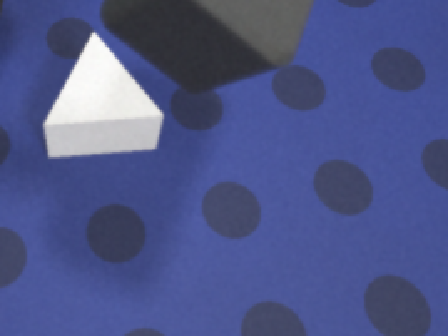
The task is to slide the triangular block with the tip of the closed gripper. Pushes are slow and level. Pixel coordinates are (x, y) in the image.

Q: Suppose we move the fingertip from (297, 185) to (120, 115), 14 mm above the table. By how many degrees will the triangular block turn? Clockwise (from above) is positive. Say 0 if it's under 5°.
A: 0
